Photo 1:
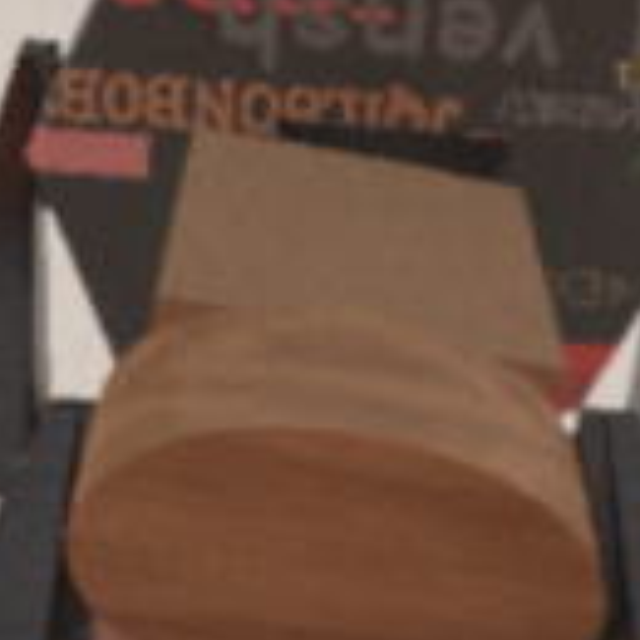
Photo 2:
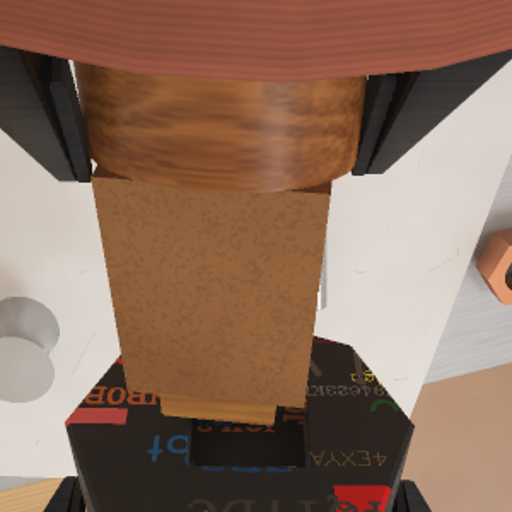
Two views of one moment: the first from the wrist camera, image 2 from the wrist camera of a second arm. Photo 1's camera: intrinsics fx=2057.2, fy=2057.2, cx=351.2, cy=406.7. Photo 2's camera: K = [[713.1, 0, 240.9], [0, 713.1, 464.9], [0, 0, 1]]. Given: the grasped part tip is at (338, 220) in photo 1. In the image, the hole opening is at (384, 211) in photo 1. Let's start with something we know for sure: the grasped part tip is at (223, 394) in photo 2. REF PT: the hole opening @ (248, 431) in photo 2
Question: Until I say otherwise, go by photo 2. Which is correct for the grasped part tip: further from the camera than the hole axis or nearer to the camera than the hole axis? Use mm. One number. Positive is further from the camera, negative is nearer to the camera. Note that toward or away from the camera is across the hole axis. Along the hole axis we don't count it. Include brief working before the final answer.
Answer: Photo 2: tip at (223, 394), hole at (248, 431)
Photo 1: tip at (338, 220), hole at (384, 211)
Let g be the gap along the axis, d the offset away from photo 2's camera, and s the offset to the right in photo 2
s ≈ -4.3 mm
In photo 2 it looks 6.1 mm out along the axis: 0.7 g + 0.72 d + 0.02 s = 6.1
In photo 1 it looks 0.6 mm out along the axis: 0.37 g - 0.92 d + 0.12 s = 0.6
Solving: g = 7.1 mm, d = 1.7 mm
So: 1.7
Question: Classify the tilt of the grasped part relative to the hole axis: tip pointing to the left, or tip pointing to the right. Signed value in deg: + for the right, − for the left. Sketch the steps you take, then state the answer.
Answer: Tip at (223, 394)
30 mm back along its center line: (221, 233)
If it were straight, that would be at (221, 233)
The difference has a component of 0.0 px to the right
At about 7.29 px/mm, that's 0.0 / 7.29 = 0.0 mm
Its rear end leans asin(0.0 / 30) = 0° that way
So: 0
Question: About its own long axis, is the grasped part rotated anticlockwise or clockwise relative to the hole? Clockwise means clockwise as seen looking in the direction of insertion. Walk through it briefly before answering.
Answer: Across its tip, its midline runs from (172, 389) to (275, 399)
Matched to the hole, that would run from (171, 394) to (275, 395)
So it's rolled about 7° clockwise
So: clockwise
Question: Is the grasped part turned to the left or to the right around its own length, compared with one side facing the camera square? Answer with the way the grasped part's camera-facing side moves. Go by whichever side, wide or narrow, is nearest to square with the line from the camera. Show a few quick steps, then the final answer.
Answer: Across its tip, its midline runs from (172, 389) to (275, 399)
Square to the camera, that would run from (171, 395) to (275, 394)
So it's rolled about 9° to the left
So: left
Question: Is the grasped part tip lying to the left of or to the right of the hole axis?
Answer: left
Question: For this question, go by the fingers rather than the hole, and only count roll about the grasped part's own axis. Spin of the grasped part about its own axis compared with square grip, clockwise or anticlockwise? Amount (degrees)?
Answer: 11° clockwise
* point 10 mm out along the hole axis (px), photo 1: (386, 254)
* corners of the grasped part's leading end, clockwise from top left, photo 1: (253, 135), (452, 174), (421, 302), (228, 266)
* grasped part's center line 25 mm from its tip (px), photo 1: (338, 343)
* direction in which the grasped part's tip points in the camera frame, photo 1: [0.00, -0.46, 0.89]
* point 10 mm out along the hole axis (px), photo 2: (249, 389)
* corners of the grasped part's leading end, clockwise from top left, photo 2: (179, 366), (278, 375), (271, 425), (165, 415)
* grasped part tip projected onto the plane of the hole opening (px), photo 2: (223, 424)
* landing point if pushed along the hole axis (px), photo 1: (338, 190)
